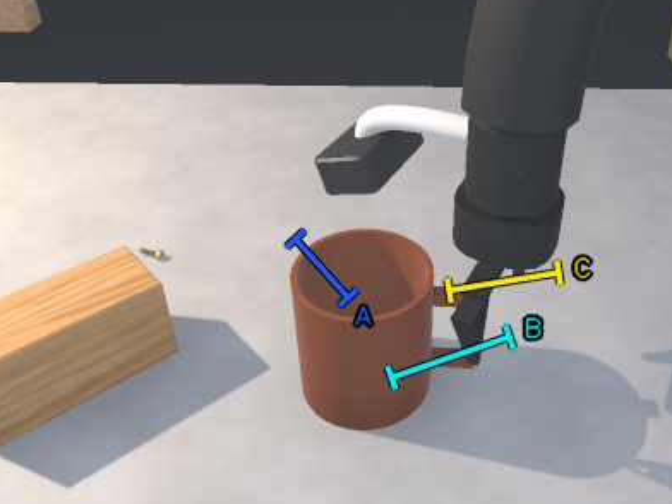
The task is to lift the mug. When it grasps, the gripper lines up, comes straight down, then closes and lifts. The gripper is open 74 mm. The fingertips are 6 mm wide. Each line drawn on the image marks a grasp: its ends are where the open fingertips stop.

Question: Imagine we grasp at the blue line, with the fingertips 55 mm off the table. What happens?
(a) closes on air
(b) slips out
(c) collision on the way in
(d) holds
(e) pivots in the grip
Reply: d
